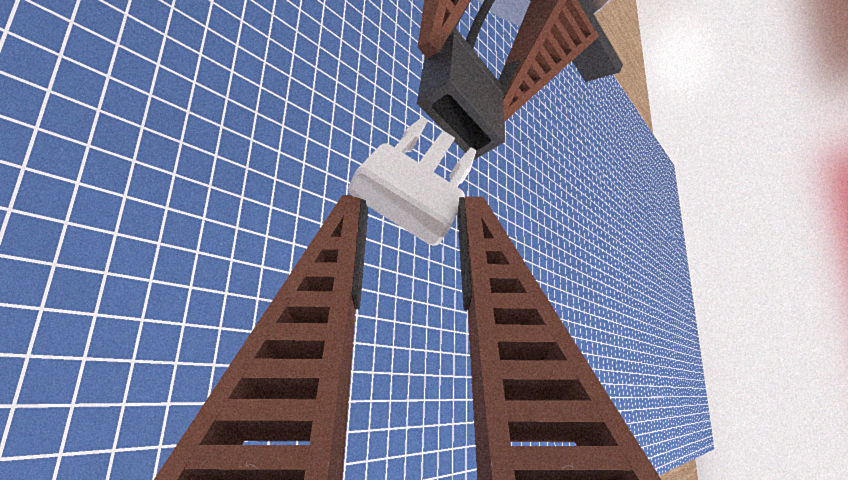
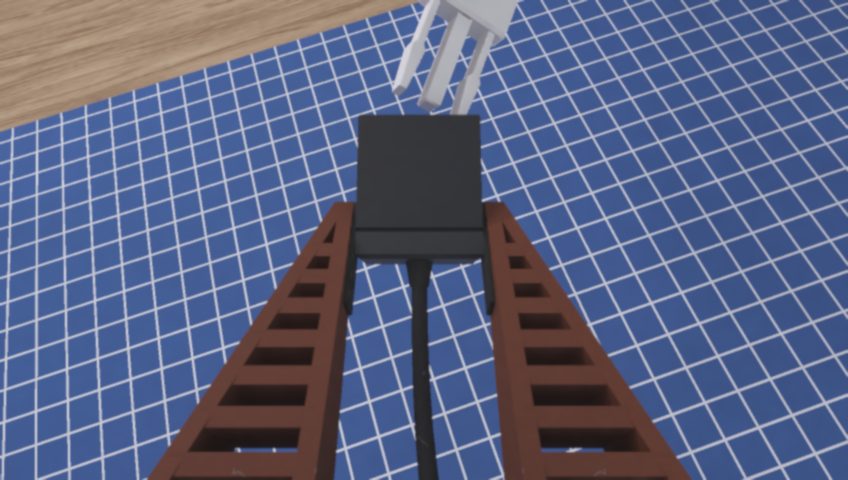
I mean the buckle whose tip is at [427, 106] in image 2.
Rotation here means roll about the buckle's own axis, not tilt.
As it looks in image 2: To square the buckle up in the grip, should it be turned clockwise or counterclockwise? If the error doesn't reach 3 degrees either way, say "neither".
clockwise

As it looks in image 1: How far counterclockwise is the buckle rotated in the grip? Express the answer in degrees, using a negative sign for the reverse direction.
-26

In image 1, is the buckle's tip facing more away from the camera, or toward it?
away

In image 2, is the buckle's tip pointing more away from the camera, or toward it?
toward

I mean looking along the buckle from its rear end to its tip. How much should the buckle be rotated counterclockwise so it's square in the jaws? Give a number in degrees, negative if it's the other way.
26

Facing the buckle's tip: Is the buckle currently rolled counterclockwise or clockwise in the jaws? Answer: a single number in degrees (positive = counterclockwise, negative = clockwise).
26
